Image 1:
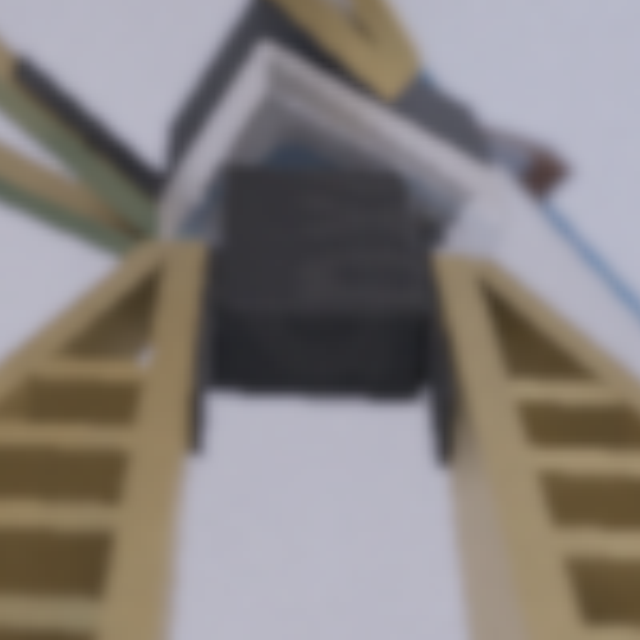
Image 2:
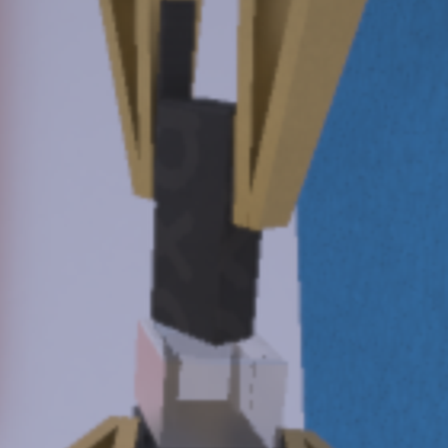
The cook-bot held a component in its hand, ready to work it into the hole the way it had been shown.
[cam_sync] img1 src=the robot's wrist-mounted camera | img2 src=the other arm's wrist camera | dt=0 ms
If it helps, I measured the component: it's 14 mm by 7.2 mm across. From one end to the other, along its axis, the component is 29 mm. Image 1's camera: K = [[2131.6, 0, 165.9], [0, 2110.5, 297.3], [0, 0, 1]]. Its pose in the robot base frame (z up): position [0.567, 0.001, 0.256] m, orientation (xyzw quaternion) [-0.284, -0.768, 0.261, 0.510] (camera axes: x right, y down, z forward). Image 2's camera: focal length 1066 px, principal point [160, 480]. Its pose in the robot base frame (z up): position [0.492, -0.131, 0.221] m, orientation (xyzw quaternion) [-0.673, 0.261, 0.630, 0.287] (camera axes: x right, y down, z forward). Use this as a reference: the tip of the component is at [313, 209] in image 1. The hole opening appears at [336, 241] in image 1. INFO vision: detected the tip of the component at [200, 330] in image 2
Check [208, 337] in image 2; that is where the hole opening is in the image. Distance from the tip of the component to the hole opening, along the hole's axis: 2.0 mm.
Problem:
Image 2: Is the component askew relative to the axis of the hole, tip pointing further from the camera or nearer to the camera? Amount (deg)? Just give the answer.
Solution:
further, 3 deg

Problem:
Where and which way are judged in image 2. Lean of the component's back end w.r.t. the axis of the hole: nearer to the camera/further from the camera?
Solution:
nearer

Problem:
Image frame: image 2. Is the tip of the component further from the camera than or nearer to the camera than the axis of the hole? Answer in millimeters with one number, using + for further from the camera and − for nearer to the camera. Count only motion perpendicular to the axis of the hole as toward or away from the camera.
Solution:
-3.9

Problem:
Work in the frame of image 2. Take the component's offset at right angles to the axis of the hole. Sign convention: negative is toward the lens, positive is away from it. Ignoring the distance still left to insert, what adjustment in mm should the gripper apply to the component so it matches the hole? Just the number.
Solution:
3.9

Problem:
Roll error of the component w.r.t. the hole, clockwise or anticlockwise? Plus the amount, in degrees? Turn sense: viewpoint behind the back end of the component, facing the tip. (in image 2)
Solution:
anticlockwise, 29 deg
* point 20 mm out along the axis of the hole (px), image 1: [352, 350]
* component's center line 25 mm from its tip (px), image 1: [318, 332]
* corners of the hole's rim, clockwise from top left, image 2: [162, 322], [230, 323], [259, 354], [184, 354]
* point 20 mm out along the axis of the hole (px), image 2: [219, 189]
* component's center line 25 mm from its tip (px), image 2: [212, 136]
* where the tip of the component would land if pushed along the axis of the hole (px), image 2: [199, 344]
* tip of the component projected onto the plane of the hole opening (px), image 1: [312, 200]
